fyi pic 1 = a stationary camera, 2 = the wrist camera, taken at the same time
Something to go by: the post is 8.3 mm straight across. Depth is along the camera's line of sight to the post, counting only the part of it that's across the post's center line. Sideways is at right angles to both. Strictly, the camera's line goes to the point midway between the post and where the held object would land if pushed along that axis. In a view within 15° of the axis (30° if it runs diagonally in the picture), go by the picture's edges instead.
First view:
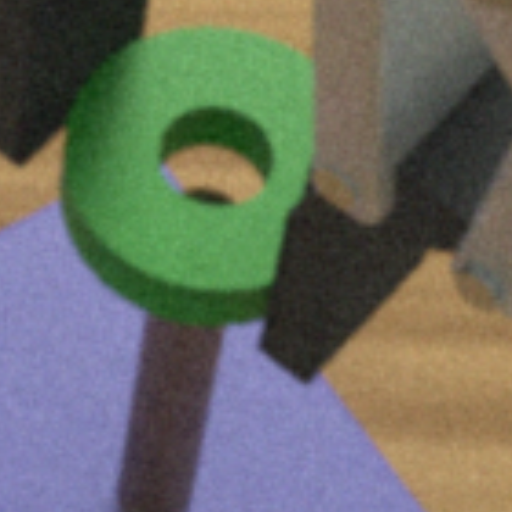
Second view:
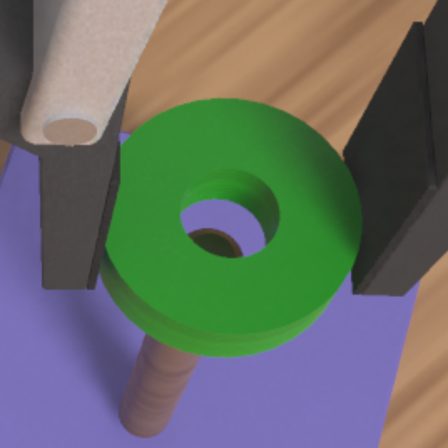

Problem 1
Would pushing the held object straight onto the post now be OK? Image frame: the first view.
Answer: Yes. It's lined up and straight, so push it straight on.

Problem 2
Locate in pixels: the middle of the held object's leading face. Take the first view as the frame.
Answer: (208, 195)

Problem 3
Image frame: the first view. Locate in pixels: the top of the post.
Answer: (204, 217)

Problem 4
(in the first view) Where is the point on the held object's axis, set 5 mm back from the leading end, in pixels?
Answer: (213, 169)

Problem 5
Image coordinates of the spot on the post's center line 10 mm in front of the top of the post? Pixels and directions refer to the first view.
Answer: (214, 165)

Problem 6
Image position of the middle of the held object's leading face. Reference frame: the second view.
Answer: (217, 241)

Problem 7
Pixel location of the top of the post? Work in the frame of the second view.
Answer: (210, 255)

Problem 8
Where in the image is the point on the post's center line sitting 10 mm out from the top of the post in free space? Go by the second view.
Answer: (226, 217)

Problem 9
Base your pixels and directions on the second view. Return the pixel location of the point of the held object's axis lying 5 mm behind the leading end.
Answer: (225, 222)

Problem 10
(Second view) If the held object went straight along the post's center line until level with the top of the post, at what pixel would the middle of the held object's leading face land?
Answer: (211, 256)

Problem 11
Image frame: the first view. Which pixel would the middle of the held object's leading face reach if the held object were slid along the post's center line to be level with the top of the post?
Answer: (204, 216)

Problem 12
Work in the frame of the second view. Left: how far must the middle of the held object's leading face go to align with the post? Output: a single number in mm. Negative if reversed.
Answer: 0.1

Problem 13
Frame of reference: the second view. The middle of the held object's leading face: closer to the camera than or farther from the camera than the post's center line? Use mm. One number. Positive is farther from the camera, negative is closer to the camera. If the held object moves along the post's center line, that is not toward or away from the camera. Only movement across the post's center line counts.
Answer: -0.1
